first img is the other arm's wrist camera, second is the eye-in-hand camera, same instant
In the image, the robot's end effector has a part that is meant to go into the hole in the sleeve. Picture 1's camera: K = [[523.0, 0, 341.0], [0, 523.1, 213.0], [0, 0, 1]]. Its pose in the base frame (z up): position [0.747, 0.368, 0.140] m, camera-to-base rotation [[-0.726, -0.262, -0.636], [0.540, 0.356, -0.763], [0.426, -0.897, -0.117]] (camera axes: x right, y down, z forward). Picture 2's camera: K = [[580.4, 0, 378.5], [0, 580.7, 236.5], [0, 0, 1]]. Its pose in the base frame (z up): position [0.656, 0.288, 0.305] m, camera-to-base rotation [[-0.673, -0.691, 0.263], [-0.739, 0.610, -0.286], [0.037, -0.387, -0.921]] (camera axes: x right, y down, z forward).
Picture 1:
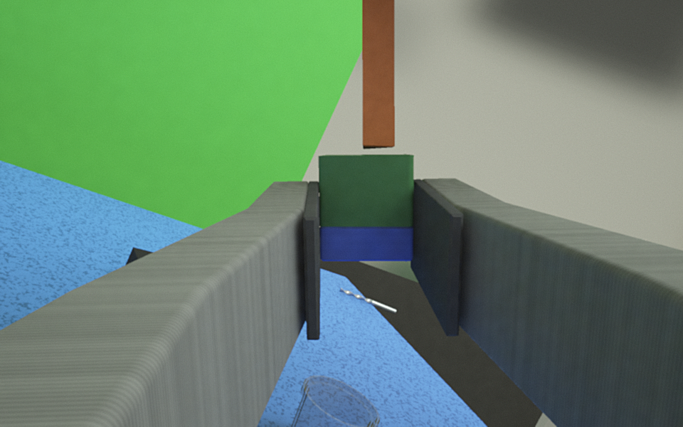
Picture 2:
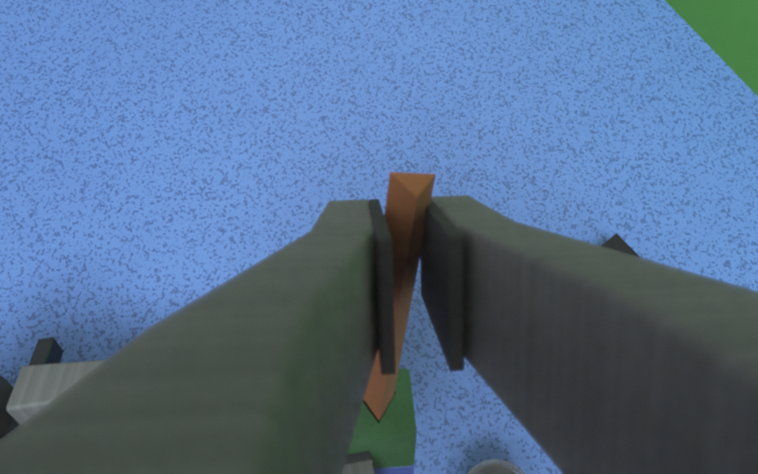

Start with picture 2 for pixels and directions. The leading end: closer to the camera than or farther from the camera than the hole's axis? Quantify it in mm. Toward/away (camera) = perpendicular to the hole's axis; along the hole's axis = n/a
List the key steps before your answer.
Picture 2: leading end at (377, 404), hole at (377, 402)
Picture 1: leading end at (373, 147), hole at (365, 155)
Let g be the gap along the axis, d the offset away from picture 2's camera, and s the offset to the right in picture 2
s ≈ 0.1 mm
In picture 2 it looks -0.6 mm out along the axis: 0.54 g + 0.84 d = -0.6
In picture 1 it looks 1.8 mm out along the axis: 1.0 g + 0.01 s = 1.8
Solving: g = 1.8 mm, d = -1.9 mm
So: 1.9 mm closer

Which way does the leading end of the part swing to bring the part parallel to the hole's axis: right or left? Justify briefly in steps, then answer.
Leading end at (377, 404)
50 mm back along its center line: (399, 273)
If it were straight, that would be at (376, 273)
The difference has a component of 22.7 px right
At about 4.69 px/mm, that's 22.7 / 4.69 = 4.8 mm
Its rear end leans asin(4.8 / 50) = 6° that way, so its leading end points left
So: right
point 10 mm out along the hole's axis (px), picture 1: (365, 112)
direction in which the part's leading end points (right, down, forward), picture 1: [0.00, 1.00, 0.03]
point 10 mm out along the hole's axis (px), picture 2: (377, 381)
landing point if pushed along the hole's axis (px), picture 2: (377, 408)
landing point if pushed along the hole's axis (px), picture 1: (373, 155)
